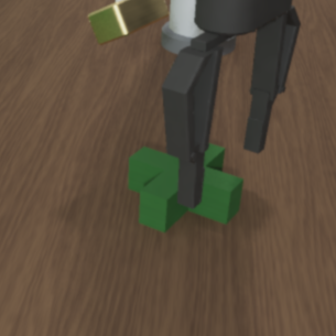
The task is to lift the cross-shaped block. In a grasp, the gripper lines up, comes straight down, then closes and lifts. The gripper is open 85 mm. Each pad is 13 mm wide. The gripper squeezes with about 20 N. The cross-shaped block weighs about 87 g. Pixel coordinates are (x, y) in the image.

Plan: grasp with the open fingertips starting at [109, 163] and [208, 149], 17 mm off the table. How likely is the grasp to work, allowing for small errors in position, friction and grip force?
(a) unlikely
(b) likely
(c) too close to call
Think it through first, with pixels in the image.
Way in: clear.
The fingers overlap it by 11 mm from their tips.
They only catch its edge, so the first finger pushes it aside.
Answer: a
